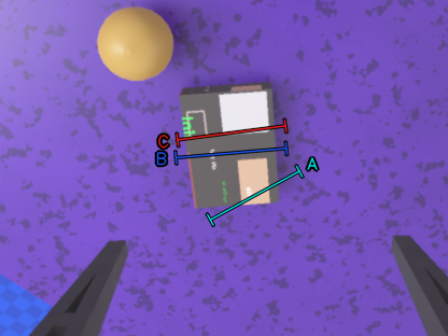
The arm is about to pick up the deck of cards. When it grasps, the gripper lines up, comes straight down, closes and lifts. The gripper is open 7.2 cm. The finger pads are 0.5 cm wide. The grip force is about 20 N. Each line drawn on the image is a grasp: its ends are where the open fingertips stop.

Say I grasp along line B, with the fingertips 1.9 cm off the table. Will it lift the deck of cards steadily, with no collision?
No.
